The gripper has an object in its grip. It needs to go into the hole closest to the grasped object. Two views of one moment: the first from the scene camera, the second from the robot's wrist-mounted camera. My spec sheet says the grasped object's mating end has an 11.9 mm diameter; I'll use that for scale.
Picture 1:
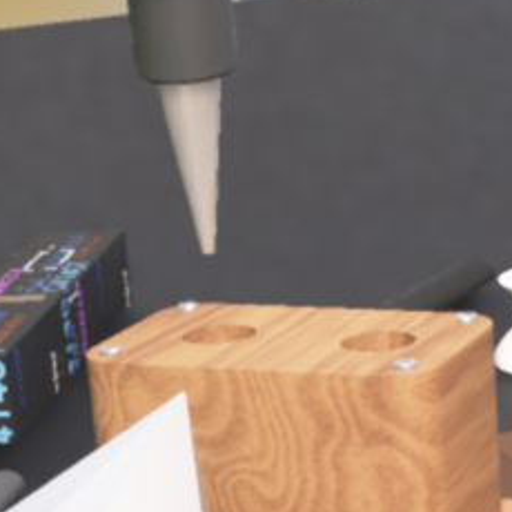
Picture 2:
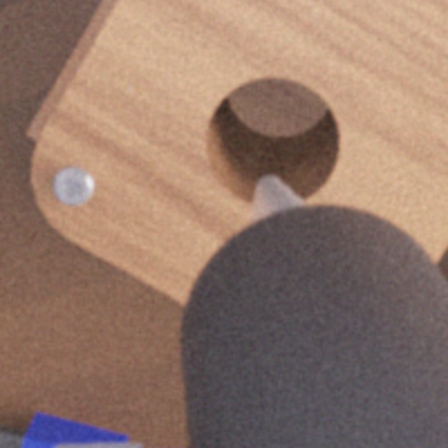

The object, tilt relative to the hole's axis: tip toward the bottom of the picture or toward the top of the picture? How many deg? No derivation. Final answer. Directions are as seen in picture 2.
Up, 2°
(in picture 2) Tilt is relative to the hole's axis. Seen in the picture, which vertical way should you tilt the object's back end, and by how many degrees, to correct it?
Up, 2°
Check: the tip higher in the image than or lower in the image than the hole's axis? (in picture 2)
Lower
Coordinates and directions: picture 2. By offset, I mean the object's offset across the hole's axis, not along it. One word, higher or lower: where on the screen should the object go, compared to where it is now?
higher
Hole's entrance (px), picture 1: (219, 334)
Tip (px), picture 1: (208, 252)
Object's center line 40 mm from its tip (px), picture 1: (184, 42)
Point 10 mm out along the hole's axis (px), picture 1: (214, 282)
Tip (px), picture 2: (269, 188)
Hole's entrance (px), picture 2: (273, 143)
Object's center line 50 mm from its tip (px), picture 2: (350, 432)
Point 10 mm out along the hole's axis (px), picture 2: (270, 166)
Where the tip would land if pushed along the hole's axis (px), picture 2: (273, 149)
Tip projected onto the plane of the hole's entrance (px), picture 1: (216, 334)
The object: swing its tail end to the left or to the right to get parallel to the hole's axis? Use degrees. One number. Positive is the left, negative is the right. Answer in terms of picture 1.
-1
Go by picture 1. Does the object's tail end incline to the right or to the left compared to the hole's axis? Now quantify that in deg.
Left, 1°
